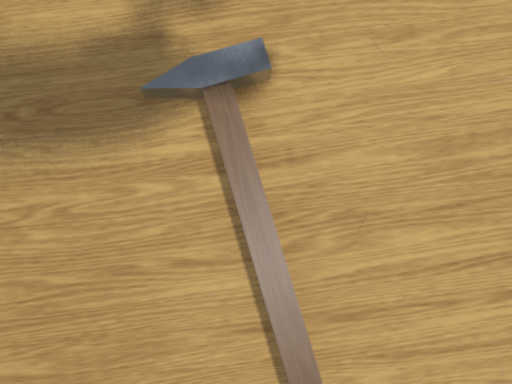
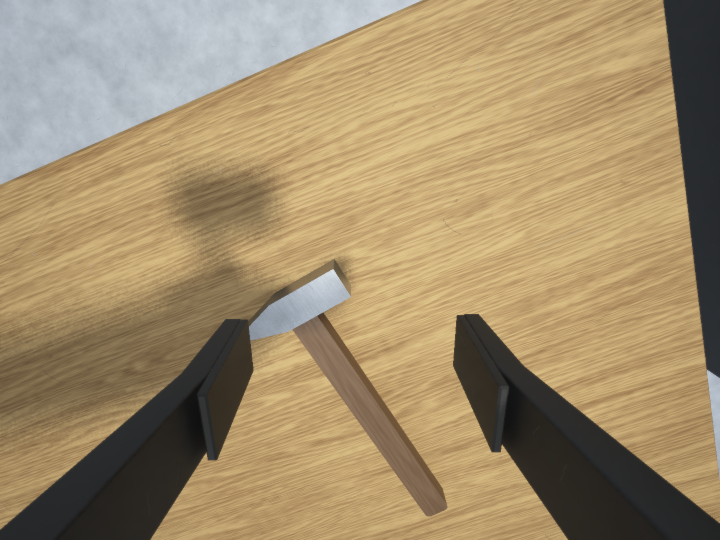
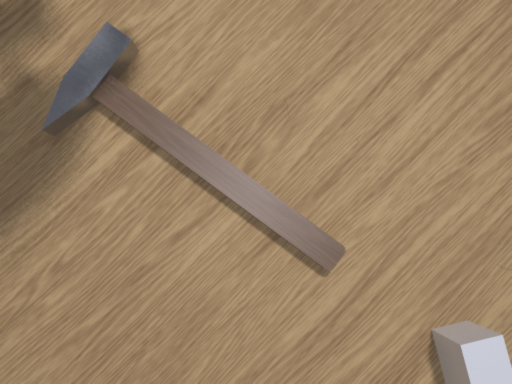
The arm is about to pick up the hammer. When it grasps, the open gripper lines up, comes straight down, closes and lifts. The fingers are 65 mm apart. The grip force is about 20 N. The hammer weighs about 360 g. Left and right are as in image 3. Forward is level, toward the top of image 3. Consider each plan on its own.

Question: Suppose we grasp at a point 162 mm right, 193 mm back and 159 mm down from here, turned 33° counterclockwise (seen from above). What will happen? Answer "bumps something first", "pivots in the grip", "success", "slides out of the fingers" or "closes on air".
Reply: pivots in the grip

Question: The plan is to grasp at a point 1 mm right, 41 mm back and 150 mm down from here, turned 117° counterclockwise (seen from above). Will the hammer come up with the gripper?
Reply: Yes

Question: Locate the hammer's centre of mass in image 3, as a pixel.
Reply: (110, 88)

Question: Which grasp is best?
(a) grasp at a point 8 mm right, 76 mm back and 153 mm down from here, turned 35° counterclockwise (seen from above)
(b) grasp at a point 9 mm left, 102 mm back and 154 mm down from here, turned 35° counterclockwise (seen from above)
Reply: (a)

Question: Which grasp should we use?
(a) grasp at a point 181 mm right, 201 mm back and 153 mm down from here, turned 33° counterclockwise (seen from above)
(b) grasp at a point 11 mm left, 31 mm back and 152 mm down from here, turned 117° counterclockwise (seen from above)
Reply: (b)
